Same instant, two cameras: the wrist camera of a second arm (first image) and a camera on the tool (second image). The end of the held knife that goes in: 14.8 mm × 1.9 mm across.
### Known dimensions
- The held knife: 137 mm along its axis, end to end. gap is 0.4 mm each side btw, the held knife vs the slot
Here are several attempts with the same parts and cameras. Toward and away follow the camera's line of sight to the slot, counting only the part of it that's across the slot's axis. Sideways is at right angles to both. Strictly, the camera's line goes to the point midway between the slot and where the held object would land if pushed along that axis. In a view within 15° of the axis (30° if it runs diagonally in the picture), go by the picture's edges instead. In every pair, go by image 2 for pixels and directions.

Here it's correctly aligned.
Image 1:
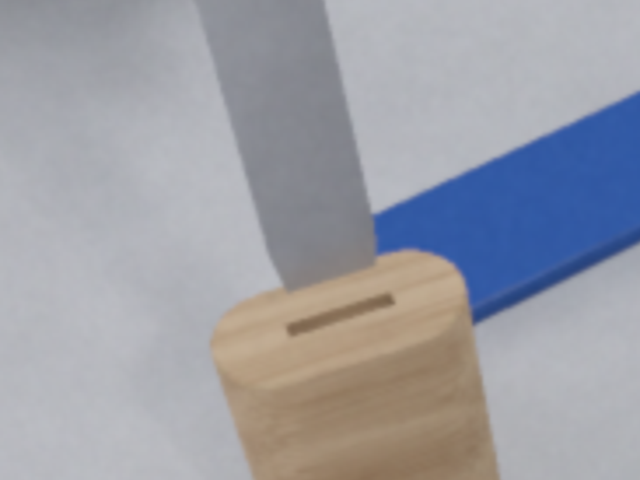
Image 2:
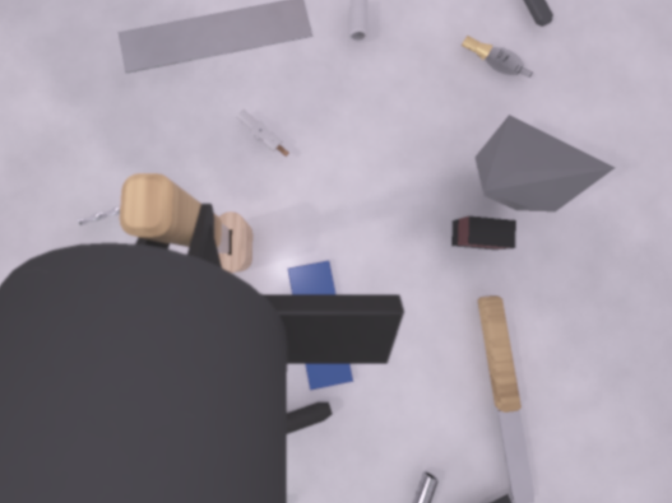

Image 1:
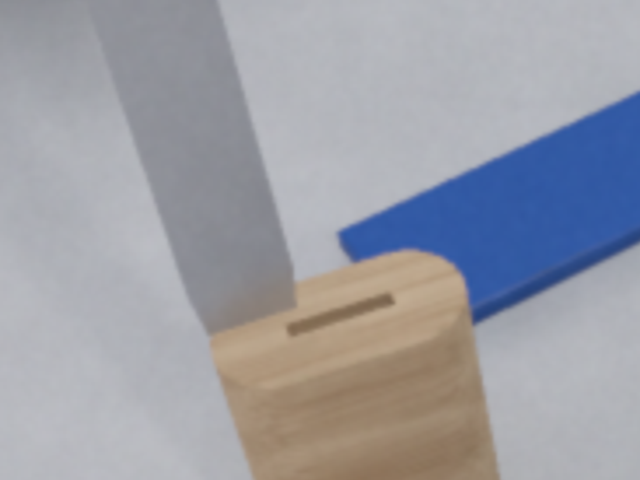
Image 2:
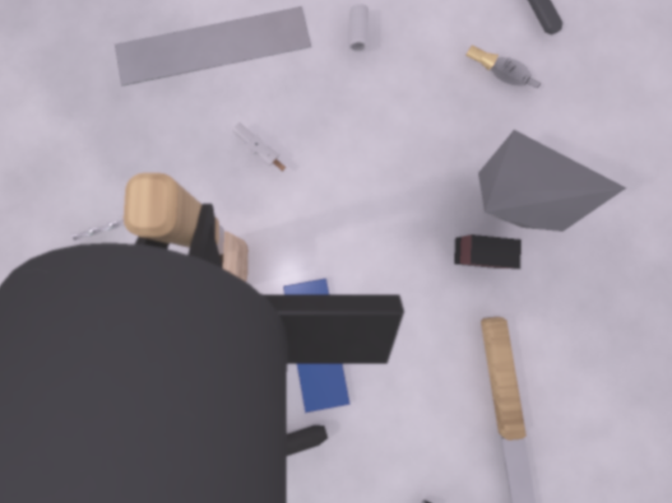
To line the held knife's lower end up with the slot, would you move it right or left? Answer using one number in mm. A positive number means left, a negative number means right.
1.5
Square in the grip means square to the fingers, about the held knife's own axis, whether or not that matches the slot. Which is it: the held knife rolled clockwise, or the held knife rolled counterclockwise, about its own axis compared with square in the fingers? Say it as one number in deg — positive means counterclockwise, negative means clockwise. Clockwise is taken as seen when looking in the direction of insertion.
0
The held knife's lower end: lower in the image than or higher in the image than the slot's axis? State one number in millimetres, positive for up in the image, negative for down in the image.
11.9
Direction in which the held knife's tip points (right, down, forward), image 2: [-0.05, 0.13, 0.99]

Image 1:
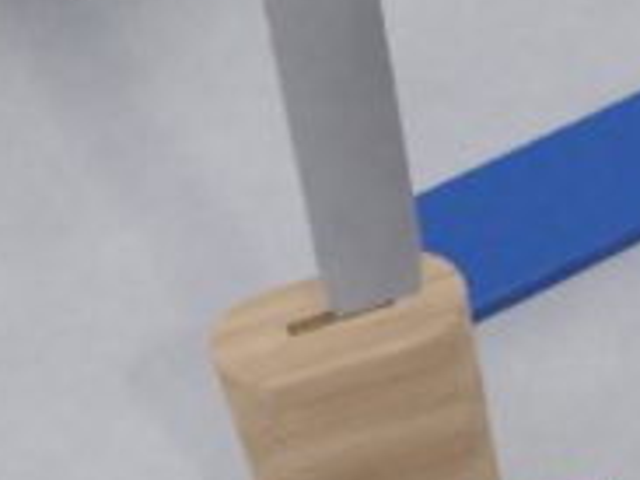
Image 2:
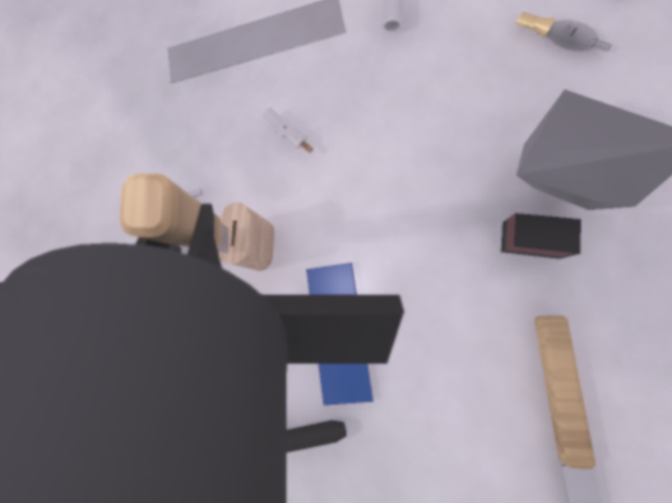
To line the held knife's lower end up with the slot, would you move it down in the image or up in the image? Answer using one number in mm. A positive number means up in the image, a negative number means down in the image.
5.7
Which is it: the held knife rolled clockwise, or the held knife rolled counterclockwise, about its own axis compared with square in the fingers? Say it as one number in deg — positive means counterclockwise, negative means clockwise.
0
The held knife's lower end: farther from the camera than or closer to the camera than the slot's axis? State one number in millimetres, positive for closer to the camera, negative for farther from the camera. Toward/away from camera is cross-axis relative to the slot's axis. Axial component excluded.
-0.3
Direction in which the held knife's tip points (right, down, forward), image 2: [-0.02, 0.13, 0.99]
